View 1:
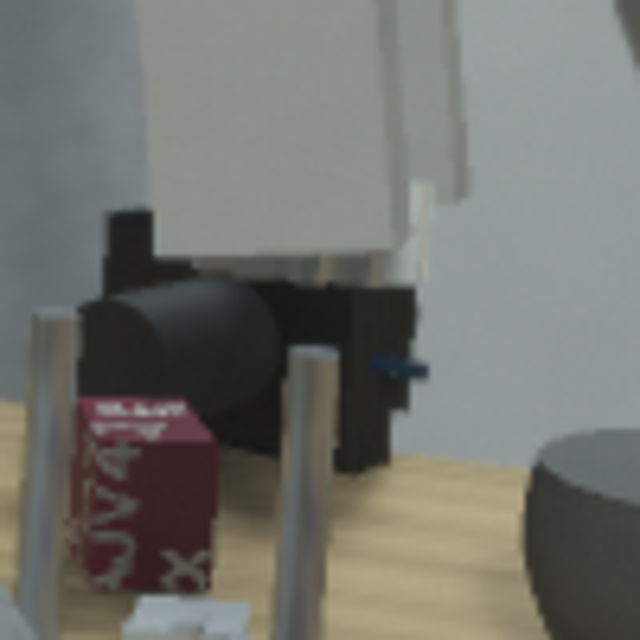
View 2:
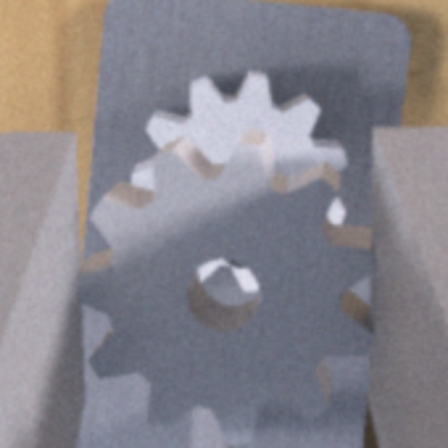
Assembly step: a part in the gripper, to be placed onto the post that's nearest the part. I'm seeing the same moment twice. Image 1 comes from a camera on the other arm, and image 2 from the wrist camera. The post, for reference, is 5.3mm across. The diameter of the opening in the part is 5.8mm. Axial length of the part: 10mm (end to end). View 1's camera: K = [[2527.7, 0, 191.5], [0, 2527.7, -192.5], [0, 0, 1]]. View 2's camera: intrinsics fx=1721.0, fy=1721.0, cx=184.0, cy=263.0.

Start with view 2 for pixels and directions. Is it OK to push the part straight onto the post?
Not yet. Tilt the part's rear end 5° right, pivoting on its leading end. Move the part 1.1 mm right and 1.6 mm up in the image. Then slide it straight on.
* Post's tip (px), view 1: [314, 351]
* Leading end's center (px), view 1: [306, 272]
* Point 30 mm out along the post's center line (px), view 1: [333, 57]
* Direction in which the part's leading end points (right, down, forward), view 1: [-0.07, 0.99, -0.09]
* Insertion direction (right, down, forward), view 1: [-0.06, 1.00, 0.00]
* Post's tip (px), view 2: [244, 240]
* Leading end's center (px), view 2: [233, 272]
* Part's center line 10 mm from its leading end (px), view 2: [223, 295]
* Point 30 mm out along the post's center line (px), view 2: [250, 303]
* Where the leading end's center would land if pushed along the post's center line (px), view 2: [232, 257]
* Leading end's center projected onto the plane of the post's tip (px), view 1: [302, 347]
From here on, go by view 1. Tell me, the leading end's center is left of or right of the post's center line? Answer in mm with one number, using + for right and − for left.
-1.3
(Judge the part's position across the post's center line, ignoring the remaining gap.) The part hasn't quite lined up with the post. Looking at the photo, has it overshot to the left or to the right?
It has overshot to the left.
